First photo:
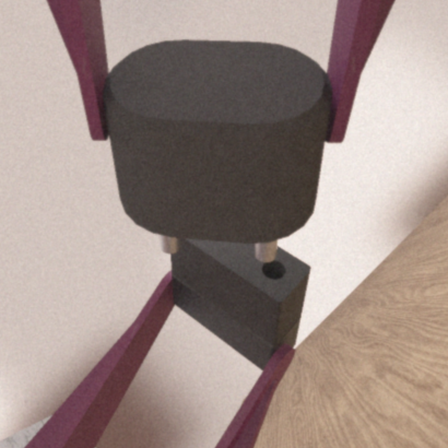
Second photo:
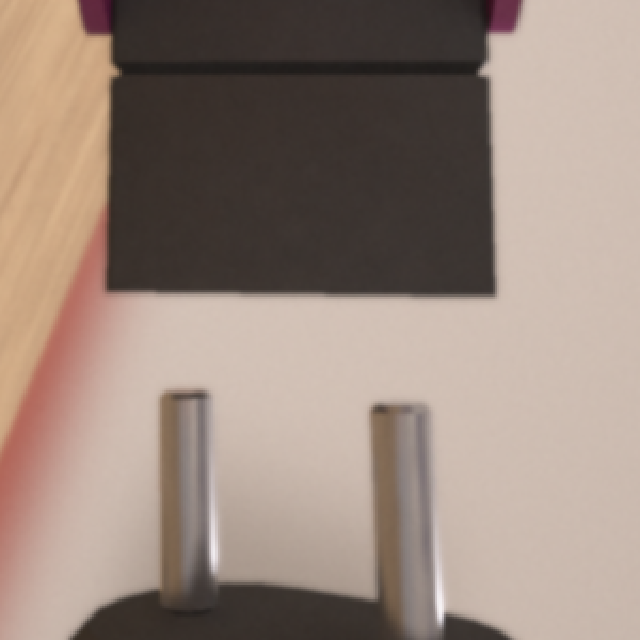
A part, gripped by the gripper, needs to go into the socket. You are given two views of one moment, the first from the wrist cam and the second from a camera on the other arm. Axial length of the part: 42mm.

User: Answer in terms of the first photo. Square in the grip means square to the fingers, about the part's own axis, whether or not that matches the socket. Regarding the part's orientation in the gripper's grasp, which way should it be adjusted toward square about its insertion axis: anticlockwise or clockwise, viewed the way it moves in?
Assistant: Anticlockwise
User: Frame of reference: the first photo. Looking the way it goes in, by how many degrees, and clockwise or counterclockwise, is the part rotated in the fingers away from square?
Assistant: It's rotated 5.1° clockwise away from square.
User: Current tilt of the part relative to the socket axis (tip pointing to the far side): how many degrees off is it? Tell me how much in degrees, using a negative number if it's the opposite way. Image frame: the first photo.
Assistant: -0.9
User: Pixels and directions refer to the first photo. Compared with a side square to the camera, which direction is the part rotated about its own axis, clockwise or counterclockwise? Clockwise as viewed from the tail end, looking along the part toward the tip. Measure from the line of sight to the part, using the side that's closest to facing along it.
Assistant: Clockwise
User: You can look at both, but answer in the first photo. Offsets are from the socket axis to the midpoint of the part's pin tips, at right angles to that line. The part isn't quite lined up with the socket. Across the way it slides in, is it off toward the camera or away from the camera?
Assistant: toward
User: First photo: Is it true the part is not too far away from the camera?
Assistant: Yes
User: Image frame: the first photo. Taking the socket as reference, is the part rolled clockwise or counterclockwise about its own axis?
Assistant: Counterclockwise
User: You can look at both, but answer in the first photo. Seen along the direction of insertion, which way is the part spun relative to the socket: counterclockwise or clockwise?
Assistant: It's spun counterclockwise.
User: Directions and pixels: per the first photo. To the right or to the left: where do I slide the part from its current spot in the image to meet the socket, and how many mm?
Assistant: To the right, 4.1 mm
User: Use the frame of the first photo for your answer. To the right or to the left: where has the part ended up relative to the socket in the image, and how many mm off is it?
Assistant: To the left, 4.1 mm
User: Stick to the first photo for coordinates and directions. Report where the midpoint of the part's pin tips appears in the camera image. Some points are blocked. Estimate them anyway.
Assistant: x=217, y=250
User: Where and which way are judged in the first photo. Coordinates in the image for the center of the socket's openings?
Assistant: x=237, y=246
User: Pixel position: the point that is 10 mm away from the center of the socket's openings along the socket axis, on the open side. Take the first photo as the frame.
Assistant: x=238, y=215
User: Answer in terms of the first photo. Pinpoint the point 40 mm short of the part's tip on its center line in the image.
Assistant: x=214, y=91
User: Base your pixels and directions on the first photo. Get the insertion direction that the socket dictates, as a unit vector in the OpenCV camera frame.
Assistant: [0.06, 0.71, 0.70]
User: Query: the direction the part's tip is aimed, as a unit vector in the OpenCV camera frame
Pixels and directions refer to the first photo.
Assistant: [0.08, 0.72, 0.69]
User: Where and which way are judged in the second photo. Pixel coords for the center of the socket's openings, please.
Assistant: x=298, y=293
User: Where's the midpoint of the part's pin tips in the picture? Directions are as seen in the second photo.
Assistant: x=286, y=396
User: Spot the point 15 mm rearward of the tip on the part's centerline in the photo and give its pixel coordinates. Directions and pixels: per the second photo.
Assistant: x=292, y=611
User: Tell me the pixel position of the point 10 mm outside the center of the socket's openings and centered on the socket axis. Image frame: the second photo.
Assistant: x=298, y=420
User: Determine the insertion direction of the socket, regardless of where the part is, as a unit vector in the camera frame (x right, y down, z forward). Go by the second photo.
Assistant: [0.01, -0.98, 0.18]
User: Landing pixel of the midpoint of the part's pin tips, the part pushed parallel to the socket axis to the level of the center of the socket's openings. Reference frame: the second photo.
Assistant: x=286, y=296
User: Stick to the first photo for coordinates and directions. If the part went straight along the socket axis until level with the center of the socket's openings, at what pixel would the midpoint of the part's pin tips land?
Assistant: x=216, y=272
